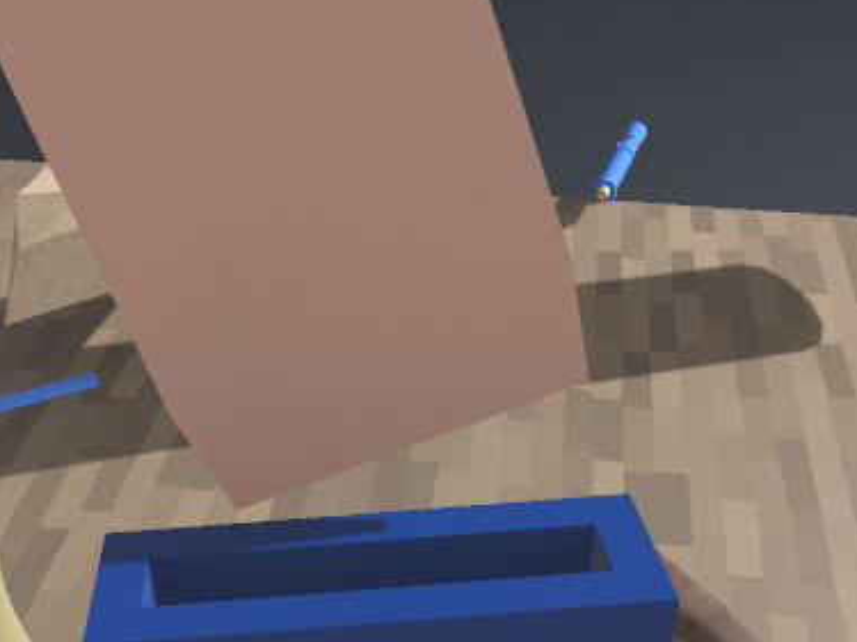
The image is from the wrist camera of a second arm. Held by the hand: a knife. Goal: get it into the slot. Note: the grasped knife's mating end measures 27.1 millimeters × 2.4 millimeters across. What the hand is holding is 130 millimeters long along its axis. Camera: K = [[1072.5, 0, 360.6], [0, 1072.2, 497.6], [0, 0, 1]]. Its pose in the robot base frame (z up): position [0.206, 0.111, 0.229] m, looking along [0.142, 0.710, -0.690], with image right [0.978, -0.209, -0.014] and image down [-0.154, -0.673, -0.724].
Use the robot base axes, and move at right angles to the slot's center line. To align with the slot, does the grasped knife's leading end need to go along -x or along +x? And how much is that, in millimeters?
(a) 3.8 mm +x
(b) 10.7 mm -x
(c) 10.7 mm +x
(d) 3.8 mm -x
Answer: d
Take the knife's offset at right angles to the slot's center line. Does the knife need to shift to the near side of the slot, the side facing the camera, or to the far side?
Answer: near
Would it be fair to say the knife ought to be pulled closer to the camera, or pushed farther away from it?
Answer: pulled
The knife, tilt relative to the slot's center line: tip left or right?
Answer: right
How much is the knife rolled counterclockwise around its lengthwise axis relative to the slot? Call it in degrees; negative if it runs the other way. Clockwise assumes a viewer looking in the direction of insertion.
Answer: -1
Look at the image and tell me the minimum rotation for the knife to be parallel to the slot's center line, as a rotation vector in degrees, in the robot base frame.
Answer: [16, 16, -2]
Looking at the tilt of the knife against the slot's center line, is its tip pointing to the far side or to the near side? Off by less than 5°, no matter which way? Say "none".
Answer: near side
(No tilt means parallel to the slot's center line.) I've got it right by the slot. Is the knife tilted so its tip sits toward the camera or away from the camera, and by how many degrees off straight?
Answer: Tip toward the camera, 13°
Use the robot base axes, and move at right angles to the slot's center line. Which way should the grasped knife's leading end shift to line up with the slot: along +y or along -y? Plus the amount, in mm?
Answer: -y, 6.0 mm
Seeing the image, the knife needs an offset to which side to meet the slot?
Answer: The left
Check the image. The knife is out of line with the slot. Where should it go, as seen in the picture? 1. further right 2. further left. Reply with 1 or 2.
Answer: 2
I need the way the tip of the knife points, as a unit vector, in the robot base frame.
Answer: [0.28, -0.40, -0.87]
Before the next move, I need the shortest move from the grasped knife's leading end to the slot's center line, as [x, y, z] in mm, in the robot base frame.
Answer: [-3.8, -6.0, 0.9]
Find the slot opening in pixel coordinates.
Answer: (375, 564)
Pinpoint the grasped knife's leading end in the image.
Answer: (408, 444)
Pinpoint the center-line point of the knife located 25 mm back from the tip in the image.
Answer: (258, 67)
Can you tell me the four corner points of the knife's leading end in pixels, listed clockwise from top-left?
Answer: (239, 503), (585, 376), (589, 381), (237, 510)
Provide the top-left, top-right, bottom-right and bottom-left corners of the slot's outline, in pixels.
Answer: (147, 558), (595, 524), (614, 570), (139, 607)
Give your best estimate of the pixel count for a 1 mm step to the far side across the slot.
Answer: 9.8
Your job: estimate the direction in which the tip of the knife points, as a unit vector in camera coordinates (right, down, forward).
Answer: [0.37, 0.86, 0.36]
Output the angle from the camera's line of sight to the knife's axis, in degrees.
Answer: 71°
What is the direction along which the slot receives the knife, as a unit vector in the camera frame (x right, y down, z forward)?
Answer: [0.04, 0.81, 0.58]
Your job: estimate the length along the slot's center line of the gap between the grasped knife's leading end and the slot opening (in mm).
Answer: 4.7 mm
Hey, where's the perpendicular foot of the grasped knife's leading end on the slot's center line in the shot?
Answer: (372, 504)
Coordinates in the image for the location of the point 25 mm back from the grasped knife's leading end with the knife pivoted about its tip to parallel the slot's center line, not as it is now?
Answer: (399, 46)
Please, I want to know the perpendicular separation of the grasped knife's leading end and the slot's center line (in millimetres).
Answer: 7.1 mm
